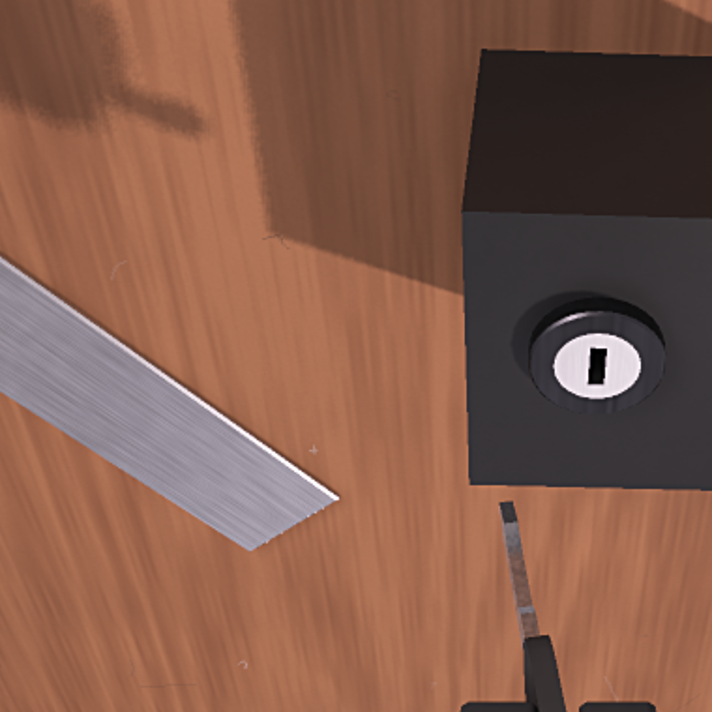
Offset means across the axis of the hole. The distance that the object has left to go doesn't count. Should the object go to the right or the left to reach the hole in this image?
The right
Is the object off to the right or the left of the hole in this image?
The left
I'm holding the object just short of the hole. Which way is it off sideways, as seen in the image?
Left.
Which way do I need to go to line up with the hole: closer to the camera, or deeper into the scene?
Closer to the camera.
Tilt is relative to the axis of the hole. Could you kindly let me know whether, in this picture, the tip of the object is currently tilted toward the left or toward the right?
The tip is tilted toward the left.
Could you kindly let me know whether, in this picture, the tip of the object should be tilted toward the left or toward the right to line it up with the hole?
The tip should be tilted toward the right.
